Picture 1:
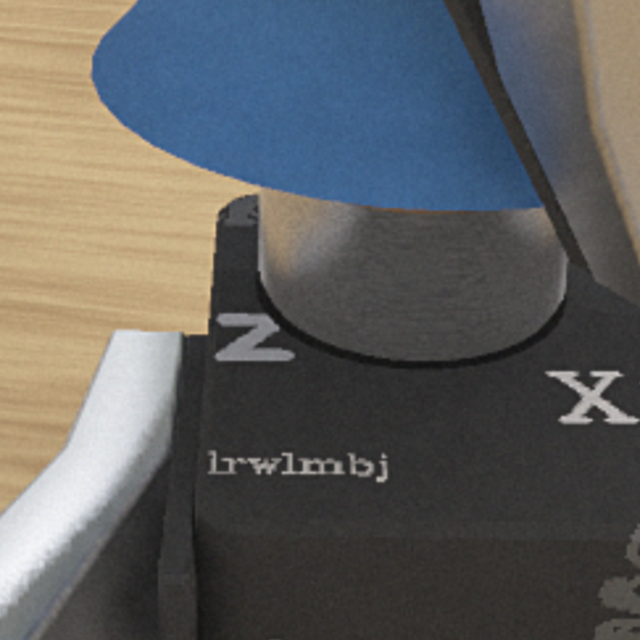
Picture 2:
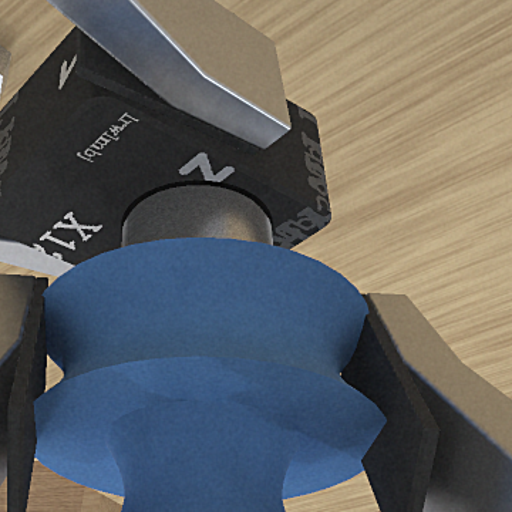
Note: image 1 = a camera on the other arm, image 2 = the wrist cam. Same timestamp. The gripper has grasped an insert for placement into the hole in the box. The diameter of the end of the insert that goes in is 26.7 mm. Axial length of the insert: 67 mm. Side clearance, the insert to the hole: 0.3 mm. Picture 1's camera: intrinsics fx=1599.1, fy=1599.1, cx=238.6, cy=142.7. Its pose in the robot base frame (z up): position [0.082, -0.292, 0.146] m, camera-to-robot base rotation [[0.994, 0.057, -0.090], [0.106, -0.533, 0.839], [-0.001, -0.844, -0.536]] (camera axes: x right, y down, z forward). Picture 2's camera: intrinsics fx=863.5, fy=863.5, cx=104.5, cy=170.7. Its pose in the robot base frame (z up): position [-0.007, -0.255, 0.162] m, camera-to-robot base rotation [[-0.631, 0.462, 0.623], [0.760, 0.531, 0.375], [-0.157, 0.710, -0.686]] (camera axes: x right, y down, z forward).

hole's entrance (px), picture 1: [409, 285]
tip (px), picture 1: [410, 282]
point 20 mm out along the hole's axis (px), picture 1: [419, 75]
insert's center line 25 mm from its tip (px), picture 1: [424, 15]
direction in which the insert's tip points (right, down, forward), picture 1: [0.00, 0.91, 0.42]
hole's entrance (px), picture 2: [196, 228]
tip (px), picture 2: [196, 229]
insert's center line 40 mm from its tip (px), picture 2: [201, 444]
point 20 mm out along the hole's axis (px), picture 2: [199, 325]
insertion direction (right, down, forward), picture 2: [0.05, -0.77, 0.64]
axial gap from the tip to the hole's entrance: 0 mm
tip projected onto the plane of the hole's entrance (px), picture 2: [196, 228]
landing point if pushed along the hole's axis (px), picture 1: [410, 284]
